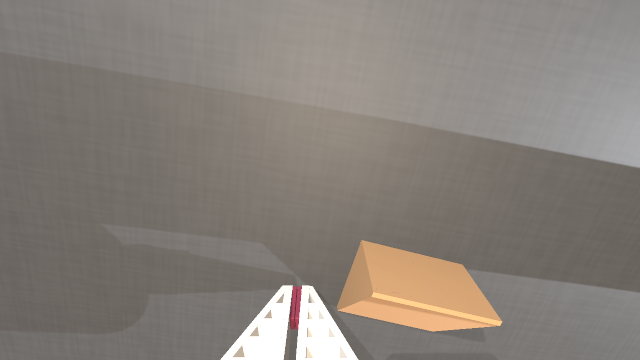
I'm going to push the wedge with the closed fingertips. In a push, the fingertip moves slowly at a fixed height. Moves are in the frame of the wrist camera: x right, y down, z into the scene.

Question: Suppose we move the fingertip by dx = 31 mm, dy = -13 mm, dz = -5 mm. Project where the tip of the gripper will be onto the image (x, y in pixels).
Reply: (367, 265)

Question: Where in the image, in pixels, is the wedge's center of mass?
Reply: (408, 294)

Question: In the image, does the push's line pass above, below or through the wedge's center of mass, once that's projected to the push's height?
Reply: Above it

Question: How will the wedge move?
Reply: It slides, and turns clockwise by about 15° (seen from above).
